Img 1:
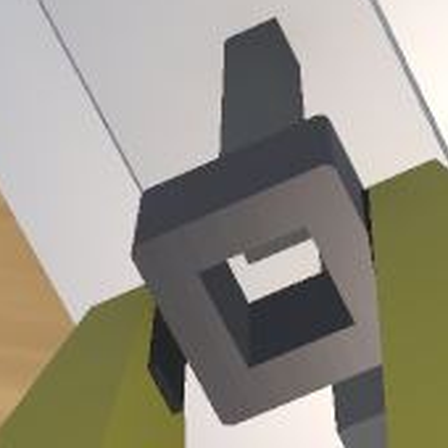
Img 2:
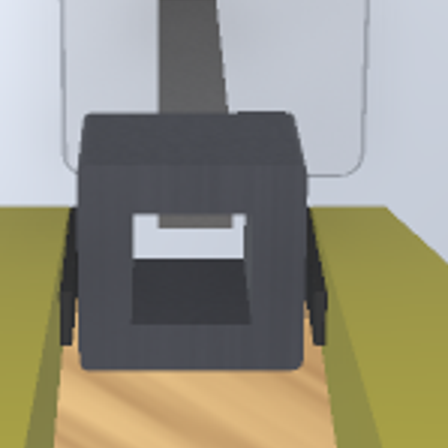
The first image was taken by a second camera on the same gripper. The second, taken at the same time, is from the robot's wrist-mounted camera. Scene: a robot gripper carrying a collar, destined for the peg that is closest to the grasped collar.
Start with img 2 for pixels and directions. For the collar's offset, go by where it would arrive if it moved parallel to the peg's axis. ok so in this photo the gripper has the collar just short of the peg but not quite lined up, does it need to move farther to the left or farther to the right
farther to the right
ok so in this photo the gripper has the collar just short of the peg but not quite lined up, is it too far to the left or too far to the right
too far to the left
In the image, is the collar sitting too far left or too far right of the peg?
Left
